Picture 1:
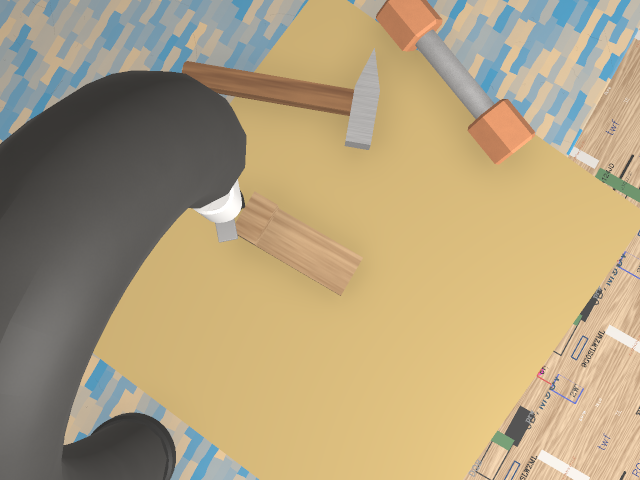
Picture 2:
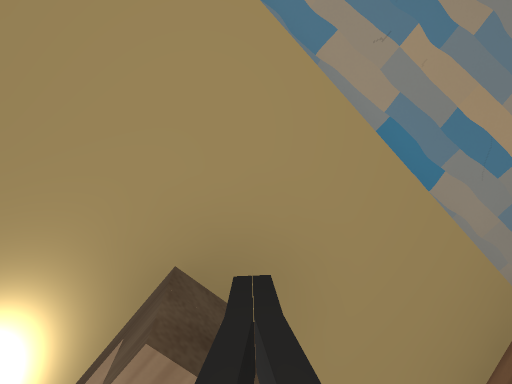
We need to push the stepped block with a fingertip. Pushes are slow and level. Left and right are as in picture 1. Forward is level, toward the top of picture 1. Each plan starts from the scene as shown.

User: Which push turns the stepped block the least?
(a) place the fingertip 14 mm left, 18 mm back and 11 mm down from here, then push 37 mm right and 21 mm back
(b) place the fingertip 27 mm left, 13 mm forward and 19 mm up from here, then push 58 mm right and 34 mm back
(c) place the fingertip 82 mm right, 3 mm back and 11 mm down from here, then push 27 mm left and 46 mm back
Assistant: (b)

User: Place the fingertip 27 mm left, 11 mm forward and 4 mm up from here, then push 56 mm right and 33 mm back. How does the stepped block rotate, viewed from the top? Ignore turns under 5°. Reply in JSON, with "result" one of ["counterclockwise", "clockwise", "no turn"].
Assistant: {"result": "no turn"}

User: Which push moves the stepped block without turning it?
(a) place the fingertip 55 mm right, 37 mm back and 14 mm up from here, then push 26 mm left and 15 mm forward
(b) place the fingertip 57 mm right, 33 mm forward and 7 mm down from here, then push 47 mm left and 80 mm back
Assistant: (a)
